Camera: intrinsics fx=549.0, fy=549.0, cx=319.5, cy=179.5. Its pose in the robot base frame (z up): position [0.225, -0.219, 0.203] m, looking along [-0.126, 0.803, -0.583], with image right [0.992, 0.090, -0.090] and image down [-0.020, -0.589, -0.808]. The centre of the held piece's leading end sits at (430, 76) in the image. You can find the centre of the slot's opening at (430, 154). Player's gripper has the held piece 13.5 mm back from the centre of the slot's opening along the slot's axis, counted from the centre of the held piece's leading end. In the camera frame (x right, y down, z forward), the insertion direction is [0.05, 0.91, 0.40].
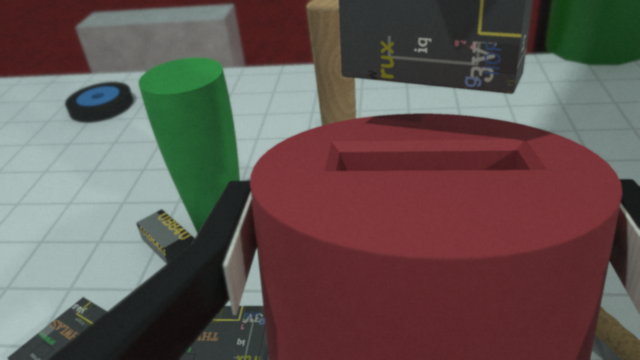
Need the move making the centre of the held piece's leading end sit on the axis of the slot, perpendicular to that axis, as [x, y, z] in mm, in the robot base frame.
[-0.8, -16.0, 3.5]

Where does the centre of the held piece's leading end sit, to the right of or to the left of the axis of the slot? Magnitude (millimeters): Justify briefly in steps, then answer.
Leading end at (430, 76), slot at (430, 154)
Gap along the axis ≈ 13.5 mm
Pushed straight in, it lands at (428, 130)
Its miss has a component of 2.3 px to the left
Scale that way ≈ 4.37 px/mm
Offset = 2.3 / 4.37 = 0.5 mm
=> 0.5 mm left

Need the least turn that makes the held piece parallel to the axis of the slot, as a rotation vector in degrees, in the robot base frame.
[-6, 0, 0]

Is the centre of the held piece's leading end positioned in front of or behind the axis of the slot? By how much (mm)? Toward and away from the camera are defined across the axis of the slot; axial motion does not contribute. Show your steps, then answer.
Leading end at (430, 76), slot at (430, 154)
Gap along the axis ≈ 13.5 mm
Pushed straight in, it lands at (428, 130)
Its miss has a component of 24.0 px away from the viewer
Scale that way ≈ 1.46 px/mm
Offset = 24.0 / 1.46 = 16.4 mm
=> 16.4 mm behind

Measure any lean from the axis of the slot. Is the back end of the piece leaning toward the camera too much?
Yes

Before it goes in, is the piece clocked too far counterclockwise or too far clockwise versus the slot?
clockwise

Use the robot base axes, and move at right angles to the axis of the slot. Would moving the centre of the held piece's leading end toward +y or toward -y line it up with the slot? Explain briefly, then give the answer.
Move to the right ≈ 0.5 mm, along [1.00, -0.09, 0.00]
Move away from the viewer ≈ -16.4 mm, along [0.08, 0.97, -0.21]
y: 0.5 × -0.09 + -16.4 × 0.97 = -16.0 mm
=> -y

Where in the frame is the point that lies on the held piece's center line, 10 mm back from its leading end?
(432, 34)

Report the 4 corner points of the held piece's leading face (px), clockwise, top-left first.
(344, 77), (363, 61), (520, 75), (511, 94)

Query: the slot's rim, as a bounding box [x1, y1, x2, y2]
[334, 142, 535, 167]

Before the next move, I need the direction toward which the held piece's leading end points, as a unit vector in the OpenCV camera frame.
[0.06, 0.87, 0.50]

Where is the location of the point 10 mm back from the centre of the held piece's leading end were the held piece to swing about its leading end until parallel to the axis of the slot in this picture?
(431, 33)
